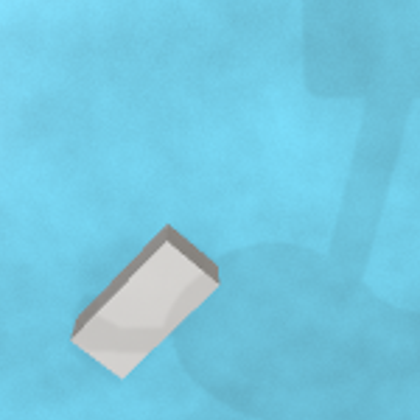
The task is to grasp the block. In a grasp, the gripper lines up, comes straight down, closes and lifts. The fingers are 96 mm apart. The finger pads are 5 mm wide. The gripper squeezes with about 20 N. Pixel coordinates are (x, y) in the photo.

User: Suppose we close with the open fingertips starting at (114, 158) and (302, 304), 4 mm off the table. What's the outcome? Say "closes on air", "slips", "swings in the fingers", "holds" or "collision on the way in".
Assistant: closes on air
